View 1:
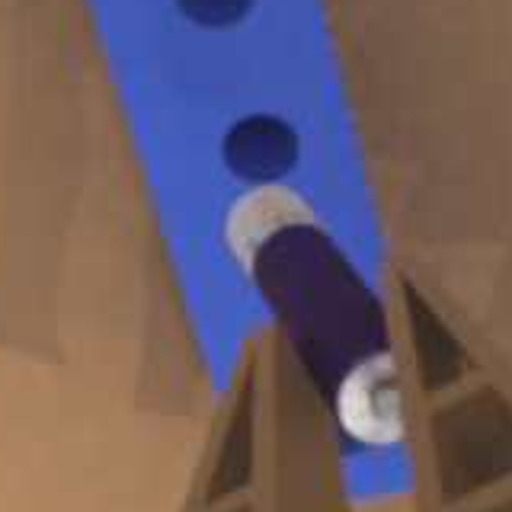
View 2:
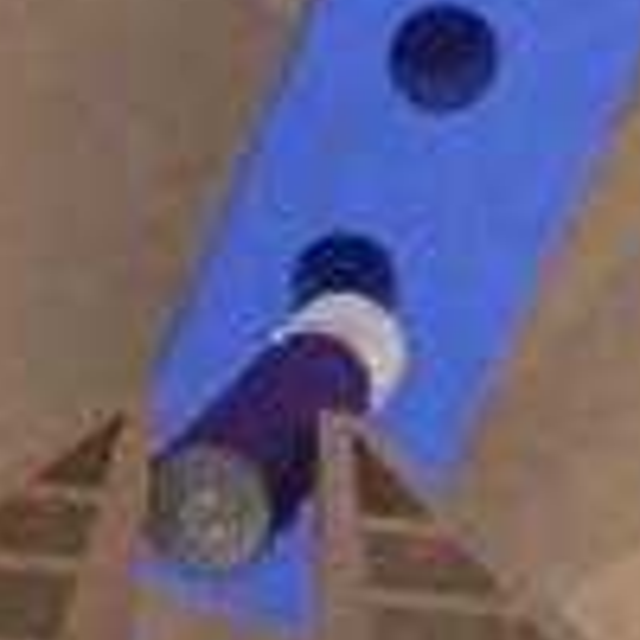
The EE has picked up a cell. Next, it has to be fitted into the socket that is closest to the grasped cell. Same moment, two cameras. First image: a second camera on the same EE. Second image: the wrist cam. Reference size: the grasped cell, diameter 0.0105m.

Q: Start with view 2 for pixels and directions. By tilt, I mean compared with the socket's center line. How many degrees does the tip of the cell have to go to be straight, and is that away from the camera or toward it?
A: 3°, toward the camera
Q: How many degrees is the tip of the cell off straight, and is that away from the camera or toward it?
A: 3°, away from the camera
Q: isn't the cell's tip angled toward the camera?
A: no
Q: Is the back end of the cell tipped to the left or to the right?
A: left
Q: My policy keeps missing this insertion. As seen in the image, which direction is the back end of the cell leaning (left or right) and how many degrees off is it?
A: Left, 14 degrees
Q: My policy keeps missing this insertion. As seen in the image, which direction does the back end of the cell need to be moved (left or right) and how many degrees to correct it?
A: Right, 14 degrees
